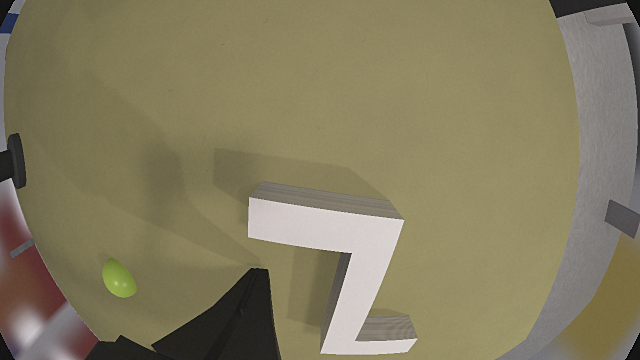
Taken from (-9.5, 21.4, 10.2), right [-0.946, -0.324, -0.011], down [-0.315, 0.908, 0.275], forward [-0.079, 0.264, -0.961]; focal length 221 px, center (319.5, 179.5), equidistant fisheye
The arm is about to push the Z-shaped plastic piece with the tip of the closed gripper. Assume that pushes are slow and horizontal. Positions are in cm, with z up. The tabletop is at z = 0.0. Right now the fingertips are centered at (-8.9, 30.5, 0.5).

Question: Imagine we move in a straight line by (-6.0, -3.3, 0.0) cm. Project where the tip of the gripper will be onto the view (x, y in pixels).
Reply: (380, 256)

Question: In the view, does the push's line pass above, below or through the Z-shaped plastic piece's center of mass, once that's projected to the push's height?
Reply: Above it

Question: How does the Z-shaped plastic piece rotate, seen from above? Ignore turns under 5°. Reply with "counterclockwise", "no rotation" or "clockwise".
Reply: clockwise
